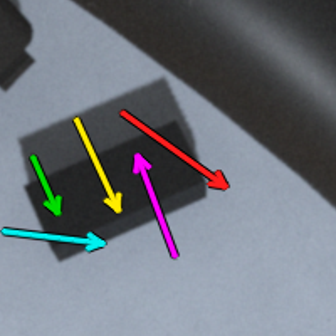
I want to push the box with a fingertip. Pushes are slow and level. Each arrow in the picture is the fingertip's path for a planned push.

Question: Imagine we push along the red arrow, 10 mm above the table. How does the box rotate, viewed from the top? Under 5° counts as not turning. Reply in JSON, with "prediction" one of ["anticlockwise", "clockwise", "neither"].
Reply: {"prediction": "clockwise"}
